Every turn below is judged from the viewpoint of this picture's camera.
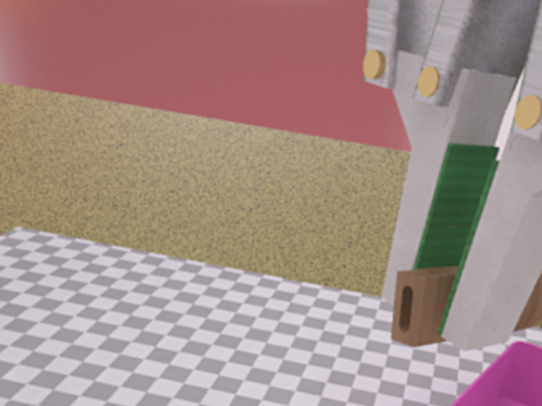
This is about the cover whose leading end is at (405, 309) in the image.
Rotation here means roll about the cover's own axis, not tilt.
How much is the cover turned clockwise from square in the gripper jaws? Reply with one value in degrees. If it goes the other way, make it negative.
-14
